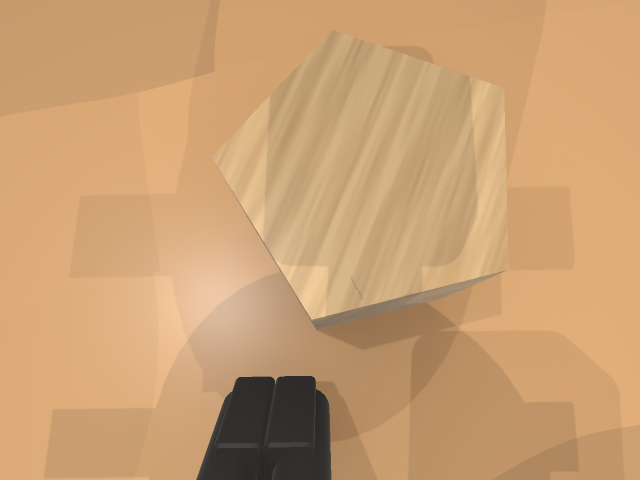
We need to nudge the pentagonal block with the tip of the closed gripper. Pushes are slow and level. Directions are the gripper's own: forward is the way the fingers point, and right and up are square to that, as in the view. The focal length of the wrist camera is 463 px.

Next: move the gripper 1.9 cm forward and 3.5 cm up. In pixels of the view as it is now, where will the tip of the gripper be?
[278, 242]

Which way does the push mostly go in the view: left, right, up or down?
up

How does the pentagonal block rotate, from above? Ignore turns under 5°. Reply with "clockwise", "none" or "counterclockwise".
clockwise

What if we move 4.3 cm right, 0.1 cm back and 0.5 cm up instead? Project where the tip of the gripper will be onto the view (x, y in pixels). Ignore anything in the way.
[491, 407]

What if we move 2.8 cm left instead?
[139, 433]
